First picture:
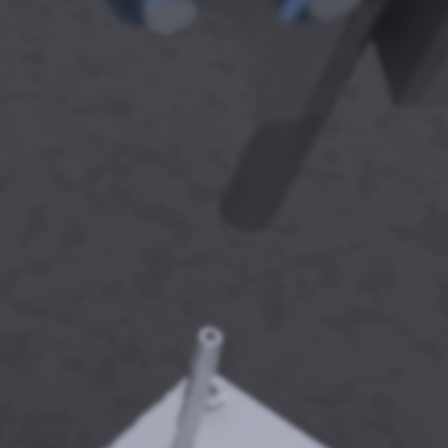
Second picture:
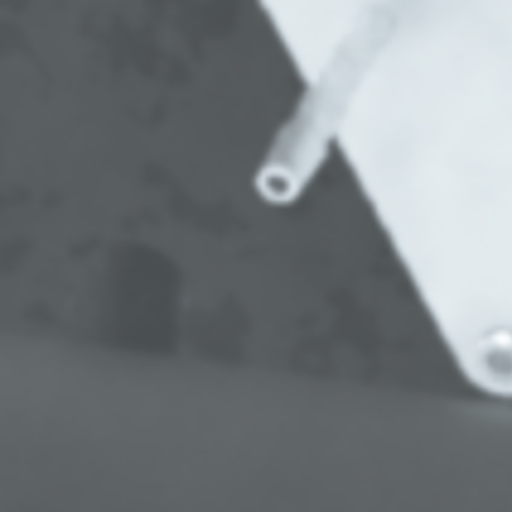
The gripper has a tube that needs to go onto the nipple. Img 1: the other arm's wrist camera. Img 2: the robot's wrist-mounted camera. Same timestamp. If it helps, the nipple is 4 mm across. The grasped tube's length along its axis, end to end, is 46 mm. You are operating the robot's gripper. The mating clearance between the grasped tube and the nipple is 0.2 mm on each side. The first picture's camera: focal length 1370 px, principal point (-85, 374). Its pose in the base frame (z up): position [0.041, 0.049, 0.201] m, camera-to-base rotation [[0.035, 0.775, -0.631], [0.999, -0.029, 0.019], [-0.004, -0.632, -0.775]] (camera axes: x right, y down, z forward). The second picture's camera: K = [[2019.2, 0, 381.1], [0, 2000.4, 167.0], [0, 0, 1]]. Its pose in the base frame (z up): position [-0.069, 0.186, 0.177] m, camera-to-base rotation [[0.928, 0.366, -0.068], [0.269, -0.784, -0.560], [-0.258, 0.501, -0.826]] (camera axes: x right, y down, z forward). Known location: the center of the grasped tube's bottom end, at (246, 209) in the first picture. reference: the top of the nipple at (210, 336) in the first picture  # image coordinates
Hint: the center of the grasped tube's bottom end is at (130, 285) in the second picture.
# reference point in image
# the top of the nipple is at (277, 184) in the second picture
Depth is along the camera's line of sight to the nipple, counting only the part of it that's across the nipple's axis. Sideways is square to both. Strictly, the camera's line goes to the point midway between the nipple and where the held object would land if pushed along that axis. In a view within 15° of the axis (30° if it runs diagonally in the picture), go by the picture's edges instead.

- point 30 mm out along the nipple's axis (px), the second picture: (138, 417)

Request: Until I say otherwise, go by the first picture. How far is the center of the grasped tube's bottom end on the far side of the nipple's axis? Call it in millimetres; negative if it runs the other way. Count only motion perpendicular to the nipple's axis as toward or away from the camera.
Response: 5

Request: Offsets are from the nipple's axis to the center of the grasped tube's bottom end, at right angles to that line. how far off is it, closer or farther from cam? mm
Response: farther, 5 mm
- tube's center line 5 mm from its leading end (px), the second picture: (122, 330)
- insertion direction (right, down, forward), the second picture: [0.26, -0.50, 0.83]
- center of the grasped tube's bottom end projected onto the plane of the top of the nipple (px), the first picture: (220, 311)

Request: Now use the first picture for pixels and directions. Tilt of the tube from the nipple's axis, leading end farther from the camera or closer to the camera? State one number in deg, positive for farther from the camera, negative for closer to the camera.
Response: 14

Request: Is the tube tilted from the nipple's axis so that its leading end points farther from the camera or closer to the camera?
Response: farther
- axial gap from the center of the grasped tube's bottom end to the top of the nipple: 21 mm
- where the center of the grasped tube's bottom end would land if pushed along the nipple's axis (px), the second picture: (227, 138)
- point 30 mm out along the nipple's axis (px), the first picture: (248, 182)
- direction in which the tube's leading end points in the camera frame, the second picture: [0.00, -0.55, 0.83]
